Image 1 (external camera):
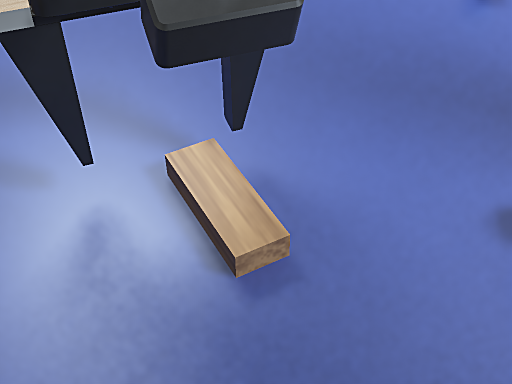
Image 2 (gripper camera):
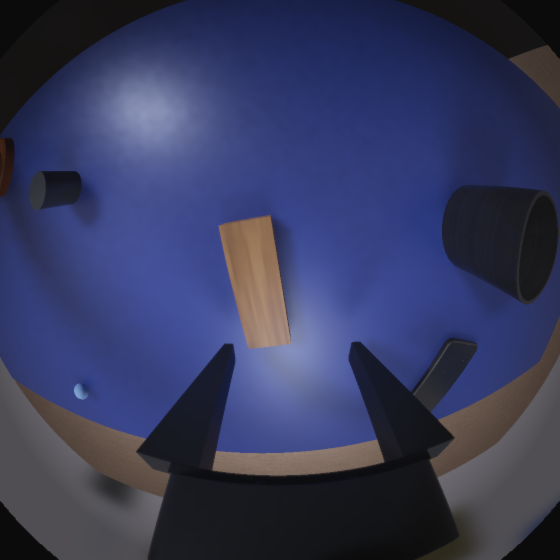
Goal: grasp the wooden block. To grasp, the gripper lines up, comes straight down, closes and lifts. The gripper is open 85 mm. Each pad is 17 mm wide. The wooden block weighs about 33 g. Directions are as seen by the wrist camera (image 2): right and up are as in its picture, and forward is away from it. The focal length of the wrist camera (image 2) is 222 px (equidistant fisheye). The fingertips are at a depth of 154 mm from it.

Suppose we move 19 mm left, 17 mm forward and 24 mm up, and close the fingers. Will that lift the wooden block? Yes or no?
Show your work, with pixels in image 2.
Open fingertips: (214, 315) and (322, 315)
Their height above the table: 6 mm
Way in: clear.
The fingers overlap it by 11 mm from their tips.
Width at the pads: 36 mm
Once gripped, the pads press on it about 10° from head-on.
Weight: about 33 g
Center of mass: (258, 286), 26 mm horizontally from the middle of where it's gripped
The pads can hold that.
Answer: Yes

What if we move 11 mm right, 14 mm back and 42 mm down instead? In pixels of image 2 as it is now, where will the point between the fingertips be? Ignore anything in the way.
(307, 410)

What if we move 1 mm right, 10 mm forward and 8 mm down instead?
(293, 357)

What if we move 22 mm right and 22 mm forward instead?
(317, 343)

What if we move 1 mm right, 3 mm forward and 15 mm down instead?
(294, 370)

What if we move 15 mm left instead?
(272, 352)

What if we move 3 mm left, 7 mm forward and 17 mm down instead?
(288, 369)
